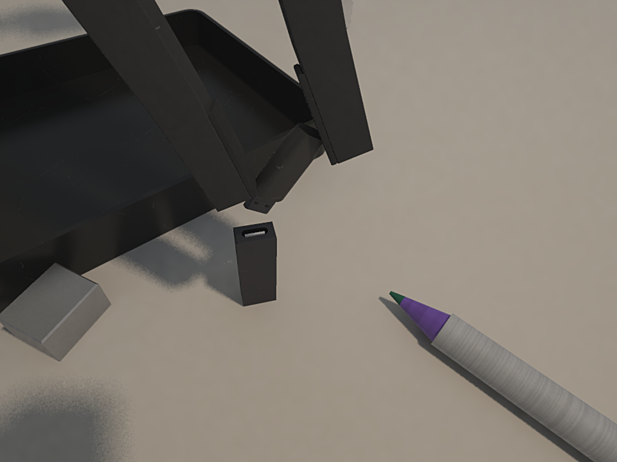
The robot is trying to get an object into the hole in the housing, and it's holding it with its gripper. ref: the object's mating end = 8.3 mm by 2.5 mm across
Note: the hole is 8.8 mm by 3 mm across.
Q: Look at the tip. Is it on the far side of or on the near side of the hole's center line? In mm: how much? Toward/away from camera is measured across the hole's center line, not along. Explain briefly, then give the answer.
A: Tip at (255, 209), hole at (254, 232)
Gap along the axis ≈ 15.9 mm
Pushed straight in, it lands at (257, 241)
Its miss has a component of 9.8 px to the near side
Scale that way ≈ 2.38 px/mm
Offset = 9.8 / 2.38 = 4.1 mm
=> near side, 4.1 mm

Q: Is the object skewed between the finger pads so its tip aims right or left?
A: left

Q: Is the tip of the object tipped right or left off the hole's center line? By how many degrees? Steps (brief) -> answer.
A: Tip at (255, 209)
30 mm back along its center line: (311, 131)
If it were straight, that would be at (251, 125)
The difference has a component of 61.4 px right
At about 4.02 px/mm, that's 61.4 / 4.02 = 15.3 mm
Its tail end leans asin(15.3 / 30) = 31° that way, so its tip points left
=> left, 31°

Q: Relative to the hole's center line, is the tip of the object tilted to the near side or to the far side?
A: near side
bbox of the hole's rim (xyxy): [241, 227, 267, 237]
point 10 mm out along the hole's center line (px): (253, 212)
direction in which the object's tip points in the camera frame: [-0.55, 0.64, 0.54]
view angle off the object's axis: 55°
